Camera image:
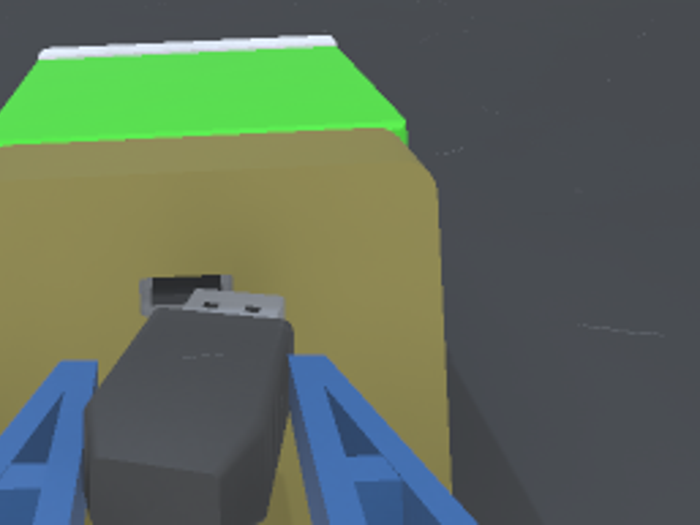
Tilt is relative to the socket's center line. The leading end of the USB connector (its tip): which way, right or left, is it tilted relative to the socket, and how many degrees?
Right, 13°

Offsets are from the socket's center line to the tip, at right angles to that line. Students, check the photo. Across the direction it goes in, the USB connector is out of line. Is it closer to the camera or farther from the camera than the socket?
Farther

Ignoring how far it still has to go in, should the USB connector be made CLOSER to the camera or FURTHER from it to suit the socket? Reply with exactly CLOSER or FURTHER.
CLOSER

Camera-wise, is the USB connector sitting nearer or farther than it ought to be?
farther

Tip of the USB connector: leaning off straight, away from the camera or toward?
Away

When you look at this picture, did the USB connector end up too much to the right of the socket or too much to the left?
right

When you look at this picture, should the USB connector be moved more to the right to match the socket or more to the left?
left

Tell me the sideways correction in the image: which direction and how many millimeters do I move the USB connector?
Left, 6.8 mm
